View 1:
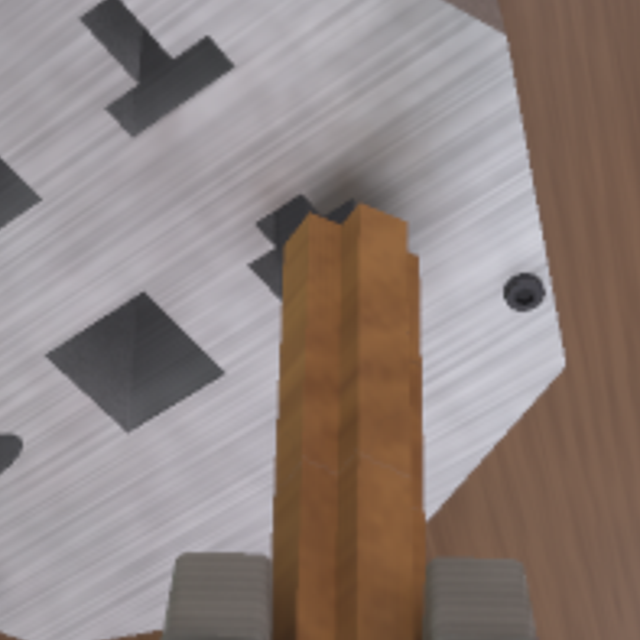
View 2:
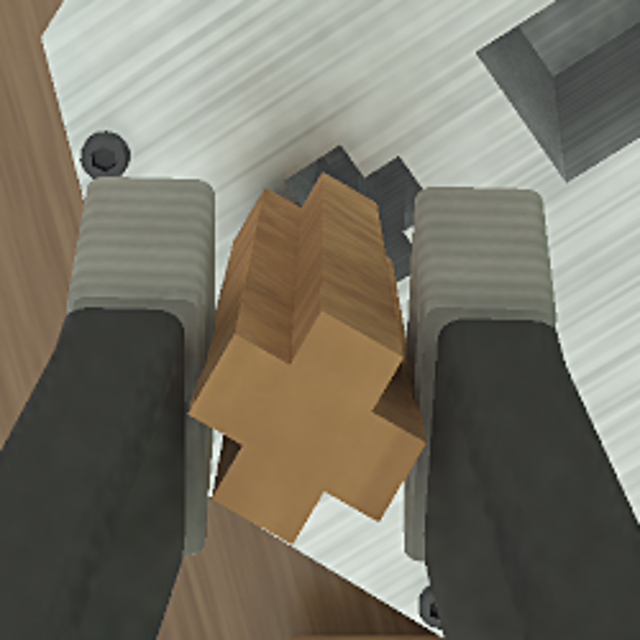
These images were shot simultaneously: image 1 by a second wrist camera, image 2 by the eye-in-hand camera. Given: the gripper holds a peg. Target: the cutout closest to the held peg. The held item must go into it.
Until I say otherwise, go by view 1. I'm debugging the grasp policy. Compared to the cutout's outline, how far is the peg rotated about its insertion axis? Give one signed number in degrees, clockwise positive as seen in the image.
-25°

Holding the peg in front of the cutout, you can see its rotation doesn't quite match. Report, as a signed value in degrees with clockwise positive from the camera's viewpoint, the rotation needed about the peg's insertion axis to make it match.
+25 degrees

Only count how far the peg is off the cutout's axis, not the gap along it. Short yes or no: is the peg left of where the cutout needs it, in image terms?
No

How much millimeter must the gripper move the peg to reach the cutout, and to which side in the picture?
5 mm to the left

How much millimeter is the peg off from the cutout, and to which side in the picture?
5 mm to the right

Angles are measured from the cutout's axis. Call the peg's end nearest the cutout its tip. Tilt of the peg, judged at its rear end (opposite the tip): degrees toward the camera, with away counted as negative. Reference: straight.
-12°

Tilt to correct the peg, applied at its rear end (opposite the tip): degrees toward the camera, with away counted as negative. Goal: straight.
12°

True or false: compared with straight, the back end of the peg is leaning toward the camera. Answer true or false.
false

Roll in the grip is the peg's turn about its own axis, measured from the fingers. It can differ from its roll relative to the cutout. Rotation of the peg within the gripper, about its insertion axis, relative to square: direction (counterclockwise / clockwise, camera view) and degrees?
clockwise, 28°

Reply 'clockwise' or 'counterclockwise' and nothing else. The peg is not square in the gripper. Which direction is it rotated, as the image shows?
clockwise

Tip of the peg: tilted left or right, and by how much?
Right by 4°

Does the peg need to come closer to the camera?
No.

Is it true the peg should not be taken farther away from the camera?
No

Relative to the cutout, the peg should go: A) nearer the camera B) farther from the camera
B
